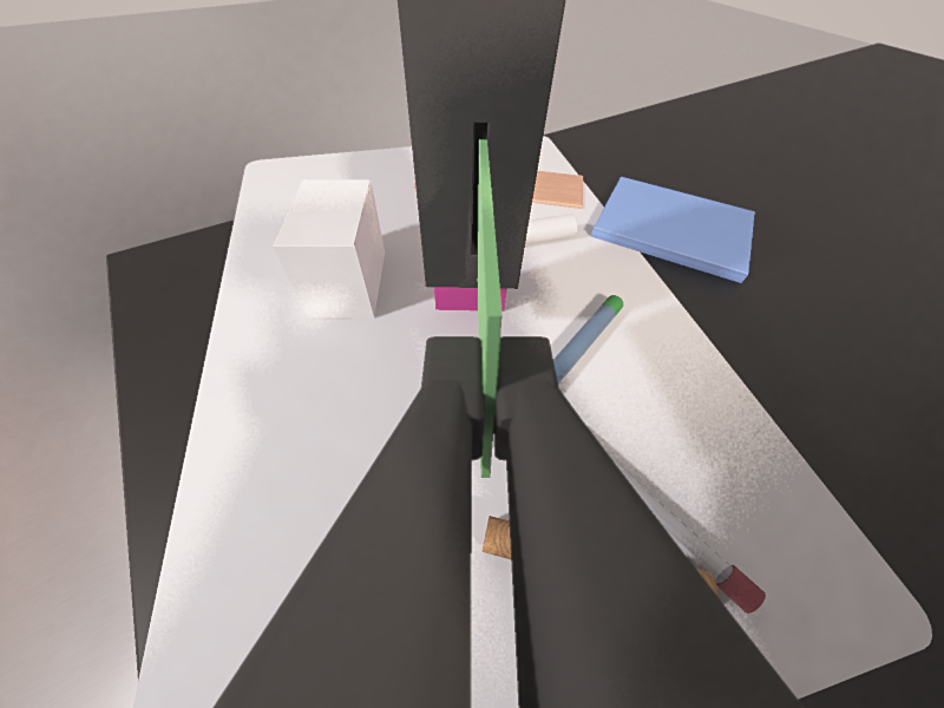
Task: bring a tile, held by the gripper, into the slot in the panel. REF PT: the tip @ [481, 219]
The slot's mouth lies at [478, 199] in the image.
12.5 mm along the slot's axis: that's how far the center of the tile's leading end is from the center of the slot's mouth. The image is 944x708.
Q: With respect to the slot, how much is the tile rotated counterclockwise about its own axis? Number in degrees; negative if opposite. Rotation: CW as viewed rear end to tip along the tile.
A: +1
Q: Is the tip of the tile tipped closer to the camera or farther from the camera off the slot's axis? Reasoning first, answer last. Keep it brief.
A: If it were straight, the tile would be seen about 34° from end-on
It's seen about 25° from end-on
Its rear end leans 34 - 25 = 9° closer to the camera, so its tip points farther from the camera
Answer: Farther
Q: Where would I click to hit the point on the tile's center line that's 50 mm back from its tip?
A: [485, 315]
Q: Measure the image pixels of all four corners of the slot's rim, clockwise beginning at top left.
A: [475, 123], [487, 123], [480, 255], [471, 255]
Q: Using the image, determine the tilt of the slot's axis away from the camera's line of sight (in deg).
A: 31 degrees
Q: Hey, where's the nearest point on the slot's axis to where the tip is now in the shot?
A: [478, 220]
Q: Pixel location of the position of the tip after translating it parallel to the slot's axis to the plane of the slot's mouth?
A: [481, 197]
